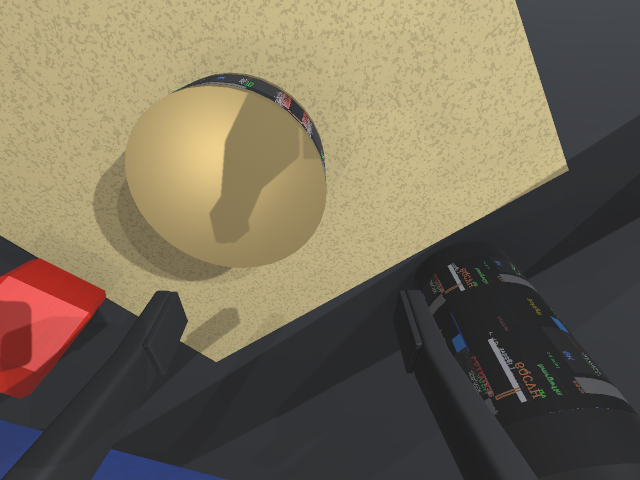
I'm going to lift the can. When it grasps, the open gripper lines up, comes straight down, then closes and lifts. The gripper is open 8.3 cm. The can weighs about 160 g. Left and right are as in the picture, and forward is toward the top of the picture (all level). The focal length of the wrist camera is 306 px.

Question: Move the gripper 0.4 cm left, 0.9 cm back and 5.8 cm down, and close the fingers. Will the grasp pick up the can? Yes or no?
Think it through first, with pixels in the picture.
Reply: Open fingertips: (215, 238) and (363, 238)
Their height above the table: 1.5 cm
Way in: a finger hits the can at (201, 259).
Answer: No
